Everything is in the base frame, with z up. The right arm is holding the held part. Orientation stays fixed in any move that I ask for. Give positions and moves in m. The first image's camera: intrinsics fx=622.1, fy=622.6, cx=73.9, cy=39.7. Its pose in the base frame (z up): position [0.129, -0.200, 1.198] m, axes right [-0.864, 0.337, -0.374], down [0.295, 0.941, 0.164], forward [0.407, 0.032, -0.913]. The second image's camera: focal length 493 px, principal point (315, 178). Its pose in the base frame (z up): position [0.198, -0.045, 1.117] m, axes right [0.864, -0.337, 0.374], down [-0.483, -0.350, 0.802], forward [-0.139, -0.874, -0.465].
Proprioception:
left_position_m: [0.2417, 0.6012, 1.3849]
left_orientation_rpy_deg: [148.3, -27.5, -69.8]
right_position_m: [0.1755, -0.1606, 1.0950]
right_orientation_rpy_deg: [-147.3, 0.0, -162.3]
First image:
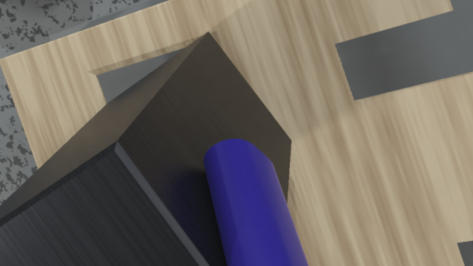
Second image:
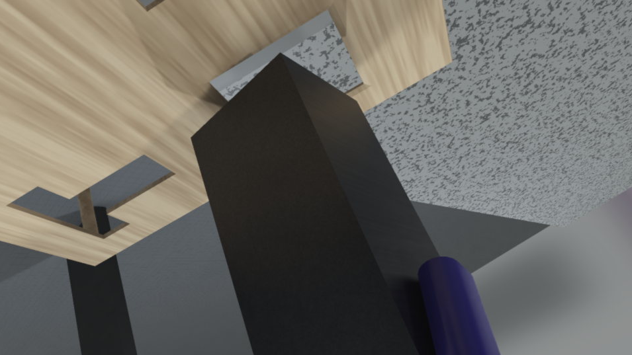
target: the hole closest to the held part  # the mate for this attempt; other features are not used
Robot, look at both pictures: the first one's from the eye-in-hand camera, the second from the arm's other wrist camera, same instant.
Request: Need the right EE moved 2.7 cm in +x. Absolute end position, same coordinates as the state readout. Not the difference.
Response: [0.2025, -0.1606, 1.0950]
